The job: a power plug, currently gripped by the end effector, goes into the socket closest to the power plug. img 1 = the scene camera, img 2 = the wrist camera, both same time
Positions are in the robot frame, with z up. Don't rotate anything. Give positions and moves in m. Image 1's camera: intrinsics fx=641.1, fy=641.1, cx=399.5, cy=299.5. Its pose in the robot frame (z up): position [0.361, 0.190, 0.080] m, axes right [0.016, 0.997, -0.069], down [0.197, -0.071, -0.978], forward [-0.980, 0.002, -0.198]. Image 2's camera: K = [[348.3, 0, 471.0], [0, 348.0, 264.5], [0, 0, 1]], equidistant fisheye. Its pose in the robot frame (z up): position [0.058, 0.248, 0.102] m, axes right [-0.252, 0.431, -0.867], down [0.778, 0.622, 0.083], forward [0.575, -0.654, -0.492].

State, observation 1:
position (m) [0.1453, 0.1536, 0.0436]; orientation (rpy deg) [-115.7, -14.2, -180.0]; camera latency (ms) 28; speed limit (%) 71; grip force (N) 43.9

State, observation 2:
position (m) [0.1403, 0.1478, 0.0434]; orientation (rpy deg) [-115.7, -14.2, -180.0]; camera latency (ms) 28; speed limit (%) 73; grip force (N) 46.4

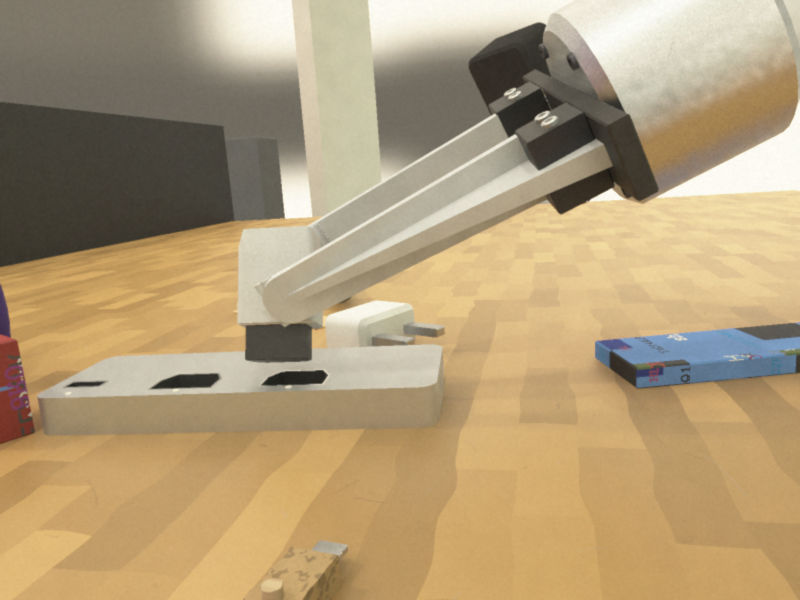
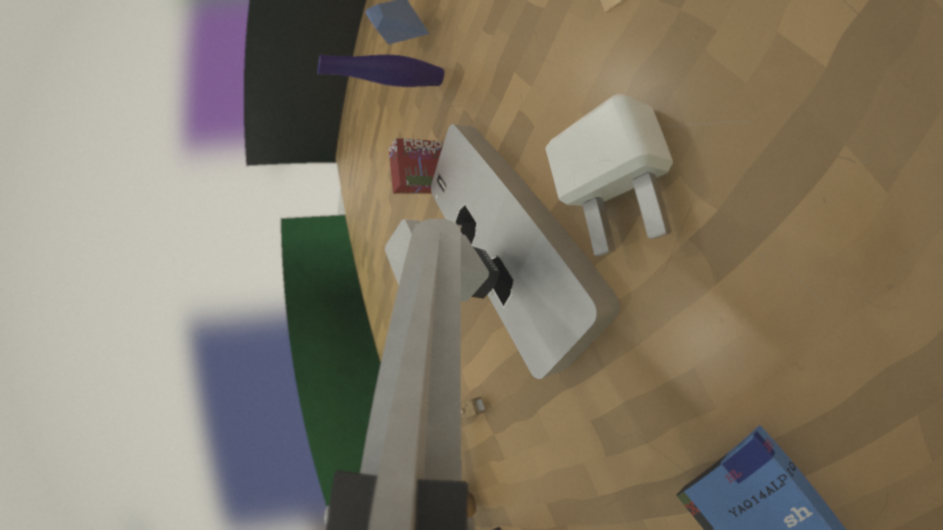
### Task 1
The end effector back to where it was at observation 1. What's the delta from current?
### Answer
[0.0050, 0.0058, 0.0002]

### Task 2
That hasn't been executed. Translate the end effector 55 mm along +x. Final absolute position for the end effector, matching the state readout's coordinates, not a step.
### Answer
[0.1953, 0.1478, 0.0434]

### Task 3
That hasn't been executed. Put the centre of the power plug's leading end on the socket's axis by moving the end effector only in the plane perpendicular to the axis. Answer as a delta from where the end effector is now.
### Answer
[0.0008, 0.0049, 0.0000]

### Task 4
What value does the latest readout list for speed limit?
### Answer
73%
